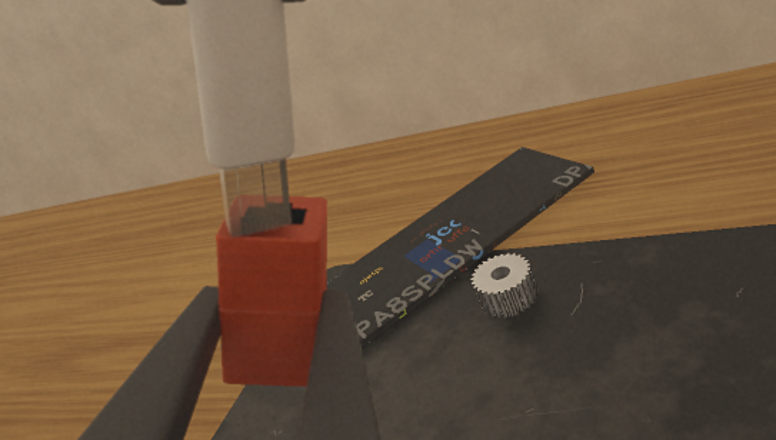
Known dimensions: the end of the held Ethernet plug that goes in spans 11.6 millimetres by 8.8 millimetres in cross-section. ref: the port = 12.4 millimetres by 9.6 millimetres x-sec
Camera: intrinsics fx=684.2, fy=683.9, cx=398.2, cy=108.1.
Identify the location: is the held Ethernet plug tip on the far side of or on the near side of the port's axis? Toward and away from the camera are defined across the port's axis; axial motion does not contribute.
near side
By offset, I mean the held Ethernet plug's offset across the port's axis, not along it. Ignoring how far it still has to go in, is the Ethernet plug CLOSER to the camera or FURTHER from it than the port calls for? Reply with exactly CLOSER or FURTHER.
CLOSER
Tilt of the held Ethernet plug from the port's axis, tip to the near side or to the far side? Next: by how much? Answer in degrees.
0°
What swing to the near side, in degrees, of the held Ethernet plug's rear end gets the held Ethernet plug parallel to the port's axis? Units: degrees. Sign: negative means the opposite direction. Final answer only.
0
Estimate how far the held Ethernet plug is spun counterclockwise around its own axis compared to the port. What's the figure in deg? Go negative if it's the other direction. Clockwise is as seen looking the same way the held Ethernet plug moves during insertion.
+22
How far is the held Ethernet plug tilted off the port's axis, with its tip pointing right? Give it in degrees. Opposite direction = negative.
+4
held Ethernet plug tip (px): (258, 224)
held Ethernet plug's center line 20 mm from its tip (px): (248, 129)
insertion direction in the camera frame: [-0.04, 0.95, 0.31]
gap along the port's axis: 0.5 mm
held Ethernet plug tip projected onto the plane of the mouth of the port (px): (258, 227)
